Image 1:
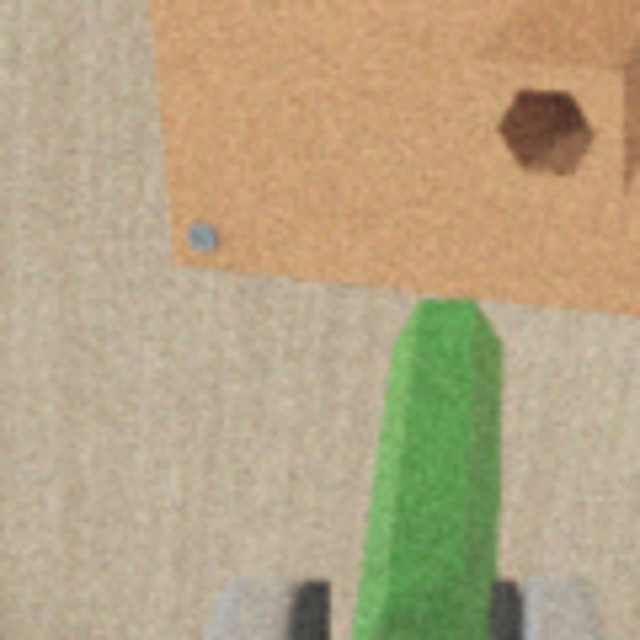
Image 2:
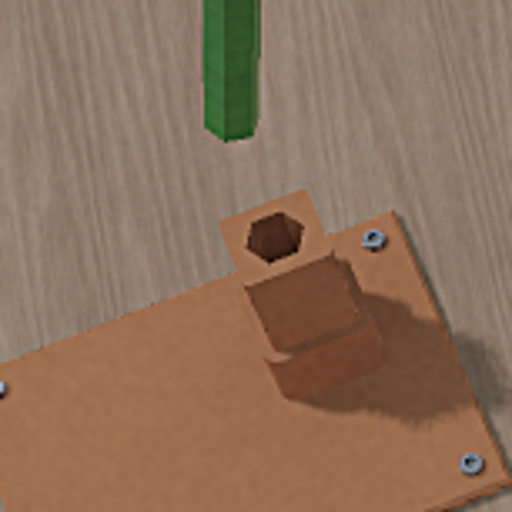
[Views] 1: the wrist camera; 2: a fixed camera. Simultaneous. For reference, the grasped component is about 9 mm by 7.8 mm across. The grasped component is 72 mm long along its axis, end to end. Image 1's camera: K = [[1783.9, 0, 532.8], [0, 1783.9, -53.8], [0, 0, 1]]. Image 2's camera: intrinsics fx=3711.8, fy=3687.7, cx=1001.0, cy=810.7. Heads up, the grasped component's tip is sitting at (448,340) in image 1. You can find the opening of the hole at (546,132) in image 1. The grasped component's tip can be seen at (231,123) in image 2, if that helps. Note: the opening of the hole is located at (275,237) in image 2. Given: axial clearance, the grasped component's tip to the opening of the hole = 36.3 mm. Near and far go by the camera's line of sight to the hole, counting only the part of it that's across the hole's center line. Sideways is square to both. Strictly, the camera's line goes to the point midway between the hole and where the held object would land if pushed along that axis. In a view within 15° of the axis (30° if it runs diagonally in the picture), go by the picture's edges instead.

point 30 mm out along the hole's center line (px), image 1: (458,273)
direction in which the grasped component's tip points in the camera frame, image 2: [-0.17, 0.51, 0.84]
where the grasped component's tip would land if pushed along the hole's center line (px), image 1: (556,157)
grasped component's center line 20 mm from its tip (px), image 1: (436,482)

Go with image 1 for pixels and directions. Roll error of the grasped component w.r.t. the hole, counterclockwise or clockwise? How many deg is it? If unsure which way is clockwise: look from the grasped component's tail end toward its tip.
1 degree clockwise

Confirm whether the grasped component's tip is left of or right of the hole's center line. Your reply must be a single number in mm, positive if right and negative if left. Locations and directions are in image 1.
2.2

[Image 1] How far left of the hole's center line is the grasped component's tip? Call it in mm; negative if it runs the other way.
-2.2

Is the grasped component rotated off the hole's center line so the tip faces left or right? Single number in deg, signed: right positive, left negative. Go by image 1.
-13

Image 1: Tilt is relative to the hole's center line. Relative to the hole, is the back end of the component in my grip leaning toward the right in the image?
Yes
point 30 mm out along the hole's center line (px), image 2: (230,135)

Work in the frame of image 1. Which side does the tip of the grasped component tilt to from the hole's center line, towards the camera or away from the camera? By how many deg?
9 degrees away

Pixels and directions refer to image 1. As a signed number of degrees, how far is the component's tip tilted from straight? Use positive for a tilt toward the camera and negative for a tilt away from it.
-9°
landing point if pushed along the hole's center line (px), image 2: (285,247)
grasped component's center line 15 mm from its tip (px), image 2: (231,59)

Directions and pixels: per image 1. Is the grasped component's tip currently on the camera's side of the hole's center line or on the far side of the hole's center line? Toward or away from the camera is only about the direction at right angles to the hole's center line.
far side
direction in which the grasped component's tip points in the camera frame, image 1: [-0.01, -0.29, 0.96]
